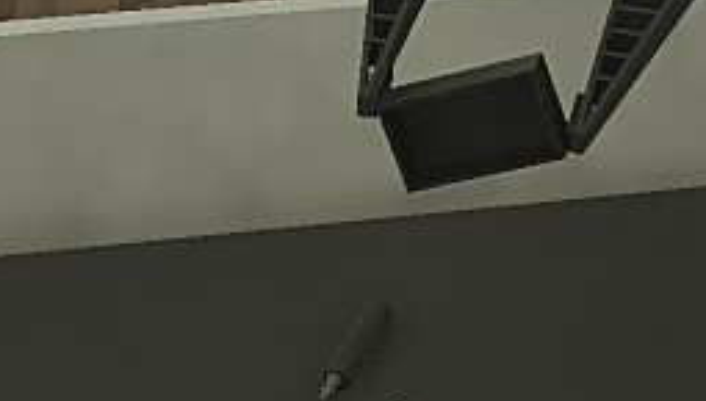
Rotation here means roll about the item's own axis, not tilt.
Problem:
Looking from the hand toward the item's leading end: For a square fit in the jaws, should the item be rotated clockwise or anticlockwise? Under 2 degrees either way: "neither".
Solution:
Anticlockwise
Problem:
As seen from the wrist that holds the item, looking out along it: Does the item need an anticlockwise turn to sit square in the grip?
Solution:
Yes
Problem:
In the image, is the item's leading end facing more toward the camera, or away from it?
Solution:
Toward
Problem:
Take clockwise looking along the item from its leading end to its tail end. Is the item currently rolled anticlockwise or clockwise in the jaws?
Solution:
Anticlockwise
